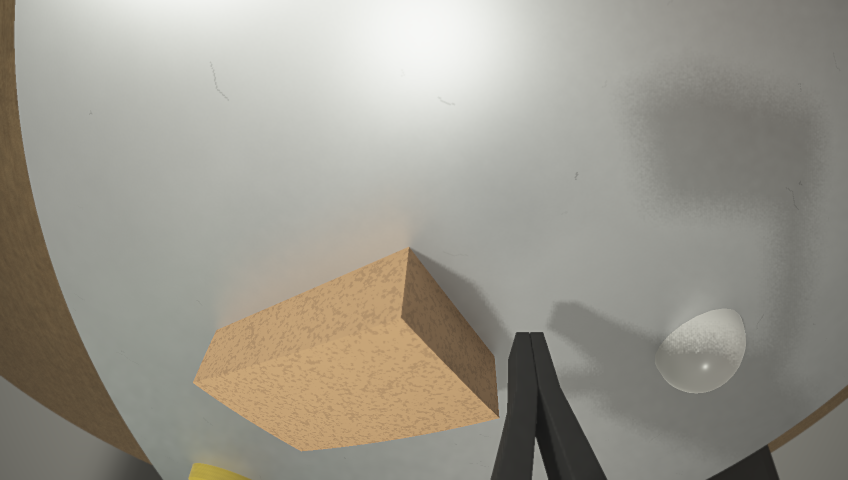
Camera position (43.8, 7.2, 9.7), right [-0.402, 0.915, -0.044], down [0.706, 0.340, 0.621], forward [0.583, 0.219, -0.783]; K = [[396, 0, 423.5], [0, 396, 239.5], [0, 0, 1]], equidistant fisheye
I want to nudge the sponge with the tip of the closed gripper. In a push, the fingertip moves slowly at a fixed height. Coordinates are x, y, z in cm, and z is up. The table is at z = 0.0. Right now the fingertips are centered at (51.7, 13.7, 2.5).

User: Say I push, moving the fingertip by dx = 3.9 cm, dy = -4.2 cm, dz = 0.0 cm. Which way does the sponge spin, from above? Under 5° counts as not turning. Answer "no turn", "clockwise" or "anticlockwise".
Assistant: anticlockwise

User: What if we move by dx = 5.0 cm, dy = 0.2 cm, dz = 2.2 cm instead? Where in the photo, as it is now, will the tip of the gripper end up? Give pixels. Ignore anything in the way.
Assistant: (455, 463)

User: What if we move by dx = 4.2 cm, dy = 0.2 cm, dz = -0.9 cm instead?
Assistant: (464, 386)

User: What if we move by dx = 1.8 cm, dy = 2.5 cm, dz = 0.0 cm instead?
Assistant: (551, 388)
